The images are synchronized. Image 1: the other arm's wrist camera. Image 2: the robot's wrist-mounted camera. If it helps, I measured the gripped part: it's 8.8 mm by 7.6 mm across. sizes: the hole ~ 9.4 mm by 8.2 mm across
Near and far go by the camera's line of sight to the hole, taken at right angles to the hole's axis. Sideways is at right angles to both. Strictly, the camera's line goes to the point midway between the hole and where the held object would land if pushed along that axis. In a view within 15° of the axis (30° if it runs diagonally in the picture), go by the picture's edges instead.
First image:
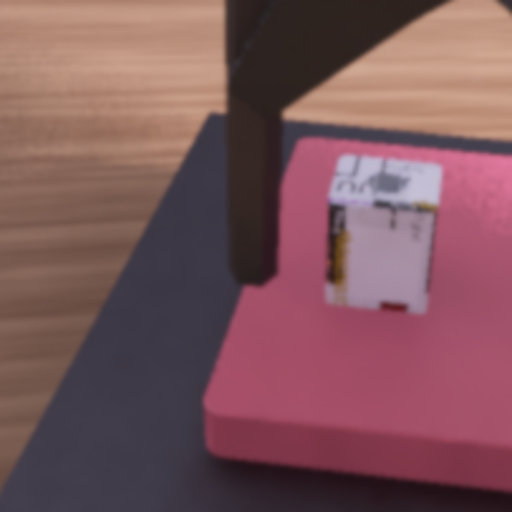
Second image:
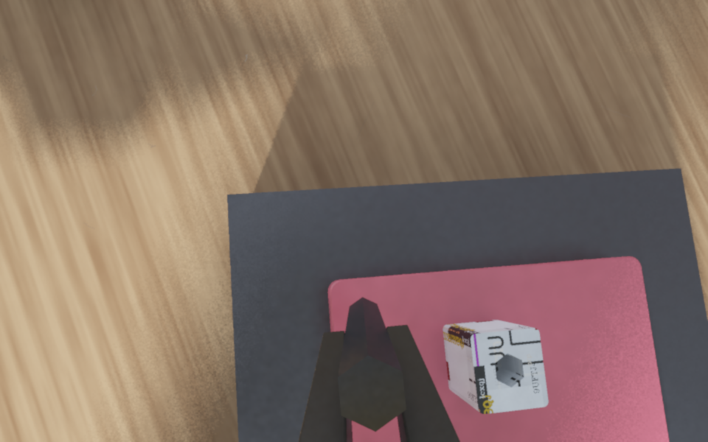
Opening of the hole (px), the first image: (387, 182)
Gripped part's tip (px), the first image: (253, 271)
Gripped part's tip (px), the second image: (363, 313)
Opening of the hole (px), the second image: (509, 370)
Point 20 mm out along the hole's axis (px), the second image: (548, 387)
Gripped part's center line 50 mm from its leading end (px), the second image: (368, 357)
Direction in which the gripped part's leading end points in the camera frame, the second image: [0.02, 0.07, 1.00]
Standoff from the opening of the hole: 2.6 mm
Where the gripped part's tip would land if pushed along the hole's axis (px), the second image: (362, 312)
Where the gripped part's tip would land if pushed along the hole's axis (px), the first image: (253, 283)
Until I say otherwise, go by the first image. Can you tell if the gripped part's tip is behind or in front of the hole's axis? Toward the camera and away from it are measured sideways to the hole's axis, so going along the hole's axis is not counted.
In front
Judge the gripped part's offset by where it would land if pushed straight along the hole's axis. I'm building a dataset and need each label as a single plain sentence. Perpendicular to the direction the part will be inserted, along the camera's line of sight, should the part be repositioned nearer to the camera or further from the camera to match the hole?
It should be repositioned further from the camera.
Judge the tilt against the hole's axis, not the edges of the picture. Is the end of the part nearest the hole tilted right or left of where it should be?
left
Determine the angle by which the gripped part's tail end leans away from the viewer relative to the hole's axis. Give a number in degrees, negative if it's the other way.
-7.5
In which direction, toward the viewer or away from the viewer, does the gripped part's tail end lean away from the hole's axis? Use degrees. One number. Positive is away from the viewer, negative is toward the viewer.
-7.5
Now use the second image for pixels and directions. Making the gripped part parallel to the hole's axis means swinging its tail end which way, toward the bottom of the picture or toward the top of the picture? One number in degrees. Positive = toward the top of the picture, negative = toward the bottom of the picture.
6.0
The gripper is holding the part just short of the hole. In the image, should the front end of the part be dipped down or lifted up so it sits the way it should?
down
